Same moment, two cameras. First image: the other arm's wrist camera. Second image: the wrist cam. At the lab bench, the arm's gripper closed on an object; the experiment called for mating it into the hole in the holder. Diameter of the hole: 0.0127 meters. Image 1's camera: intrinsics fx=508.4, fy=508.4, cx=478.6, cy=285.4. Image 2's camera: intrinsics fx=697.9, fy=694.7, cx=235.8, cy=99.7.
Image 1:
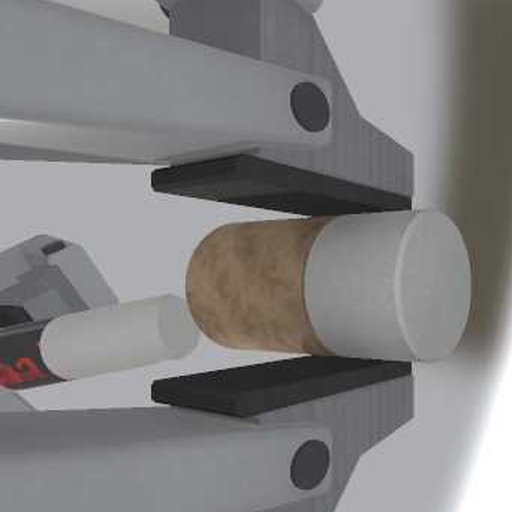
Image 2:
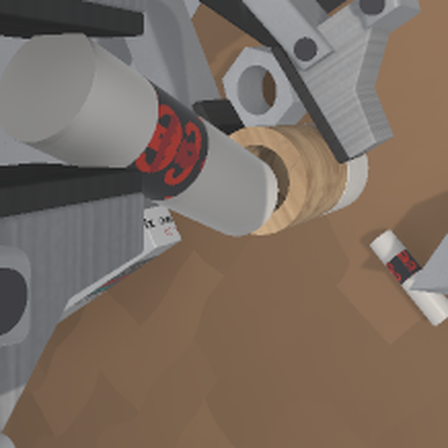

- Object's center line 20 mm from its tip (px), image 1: [80, 345]
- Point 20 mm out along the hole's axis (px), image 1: [158, 285]
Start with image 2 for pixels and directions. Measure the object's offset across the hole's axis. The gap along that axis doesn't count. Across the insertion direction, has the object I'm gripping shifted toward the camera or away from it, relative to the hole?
It has shifted toward the camera.
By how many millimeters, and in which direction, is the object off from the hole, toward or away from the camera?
8 mm toward the camera
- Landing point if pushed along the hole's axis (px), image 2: [300, 183]
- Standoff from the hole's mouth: 21 mm
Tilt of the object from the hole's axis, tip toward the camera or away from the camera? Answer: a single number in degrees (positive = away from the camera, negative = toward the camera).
5.5
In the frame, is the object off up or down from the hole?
down
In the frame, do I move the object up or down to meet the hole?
up
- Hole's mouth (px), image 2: [256, 180]
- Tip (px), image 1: [180, 325]
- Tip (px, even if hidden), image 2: [243, 196]
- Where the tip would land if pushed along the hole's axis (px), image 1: [266, 329]
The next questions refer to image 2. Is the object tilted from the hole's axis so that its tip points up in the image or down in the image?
Down
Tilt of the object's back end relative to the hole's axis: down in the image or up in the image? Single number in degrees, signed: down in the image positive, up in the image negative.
-20.1
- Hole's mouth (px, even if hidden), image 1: [244, 285]
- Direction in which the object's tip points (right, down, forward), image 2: [0.44, 0.36, 0.82]
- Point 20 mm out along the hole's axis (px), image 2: [197, 192]
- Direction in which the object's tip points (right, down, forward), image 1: [0.98, -0.19, -0.11]
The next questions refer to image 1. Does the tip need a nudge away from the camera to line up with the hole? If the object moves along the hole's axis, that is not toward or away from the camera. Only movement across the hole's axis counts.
No
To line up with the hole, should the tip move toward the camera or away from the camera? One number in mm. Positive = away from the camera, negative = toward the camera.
-5
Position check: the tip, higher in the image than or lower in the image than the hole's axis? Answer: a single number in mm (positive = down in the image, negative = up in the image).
7
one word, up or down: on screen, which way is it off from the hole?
down
